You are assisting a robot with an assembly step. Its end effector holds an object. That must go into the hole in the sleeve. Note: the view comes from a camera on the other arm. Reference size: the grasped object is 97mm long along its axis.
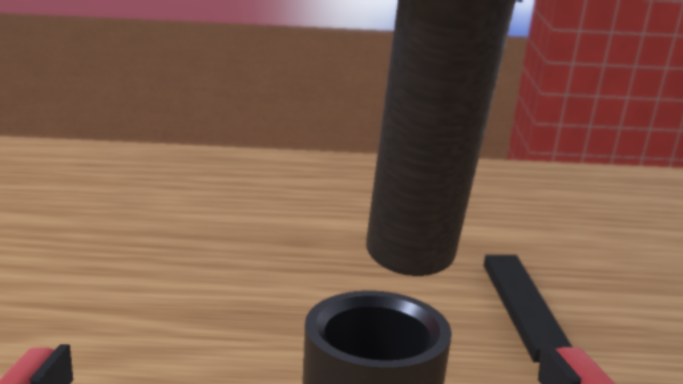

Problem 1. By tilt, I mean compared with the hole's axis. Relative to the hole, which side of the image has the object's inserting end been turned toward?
Left

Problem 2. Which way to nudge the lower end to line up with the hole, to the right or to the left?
Left

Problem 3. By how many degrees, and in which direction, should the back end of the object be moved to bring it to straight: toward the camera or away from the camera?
13.0°, away from the camera

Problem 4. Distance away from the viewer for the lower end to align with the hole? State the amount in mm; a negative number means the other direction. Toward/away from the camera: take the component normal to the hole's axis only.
0.1

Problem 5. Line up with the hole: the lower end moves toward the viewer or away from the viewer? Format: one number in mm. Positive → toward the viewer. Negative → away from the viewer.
-0.1

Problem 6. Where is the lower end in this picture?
(411,246)

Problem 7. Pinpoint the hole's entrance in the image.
(377,326)

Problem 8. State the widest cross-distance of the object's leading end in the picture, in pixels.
91 px

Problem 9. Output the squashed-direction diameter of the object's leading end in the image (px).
57 px

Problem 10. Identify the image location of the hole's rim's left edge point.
(325,320)

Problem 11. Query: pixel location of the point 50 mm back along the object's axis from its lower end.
(451,25)

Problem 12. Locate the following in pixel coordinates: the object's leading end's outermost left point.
(366,240)

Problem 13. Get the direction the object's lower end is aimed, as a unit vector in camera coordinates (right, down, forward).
[-0.05, 0.68, 0.73]

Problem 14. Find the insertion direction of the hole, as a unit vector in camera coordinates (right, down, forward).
[-0.03, 0.83, 0.55]

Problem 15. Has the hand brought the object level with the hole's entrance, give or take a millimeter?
No

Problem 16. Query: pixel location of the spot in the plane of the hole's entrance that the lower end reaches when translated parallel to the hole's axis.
(401,328)
